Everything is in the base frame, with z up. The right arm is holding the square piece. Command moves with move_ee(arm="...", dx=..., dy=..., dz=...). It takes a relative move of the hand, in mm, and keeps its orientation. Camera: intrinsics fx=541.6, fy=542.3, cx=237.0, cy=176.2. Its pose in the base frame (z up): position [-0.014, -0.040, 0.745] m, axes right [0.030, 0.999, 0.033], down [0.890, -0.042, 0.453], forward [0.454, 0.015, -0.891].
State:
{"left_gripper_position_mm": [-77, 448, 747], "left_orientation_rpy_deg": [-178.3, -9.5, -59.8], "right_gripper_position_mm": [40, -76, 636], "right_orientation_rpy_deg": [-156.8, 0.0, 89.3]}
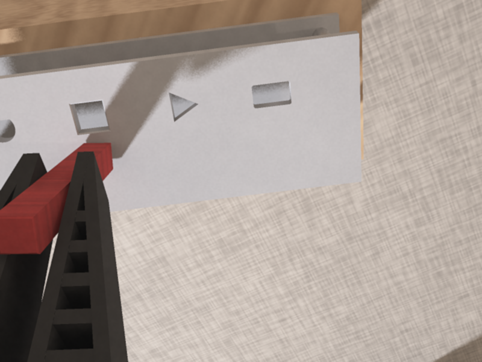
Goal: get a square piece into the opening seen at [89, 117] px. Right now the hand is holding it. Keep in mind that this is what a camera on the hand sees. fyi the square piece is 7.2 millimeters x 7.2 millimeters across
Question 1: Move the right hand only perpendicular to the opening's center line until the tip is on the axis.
move_ee(arm="right", dx=-10, dy=-1, dz=0)
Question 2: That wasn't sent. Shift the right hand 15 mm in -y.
move_ee(arm="right", dx=0, dy=-15, dz=0)
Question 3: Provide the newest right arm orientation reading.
[-156.8, 0.0, 89.3]
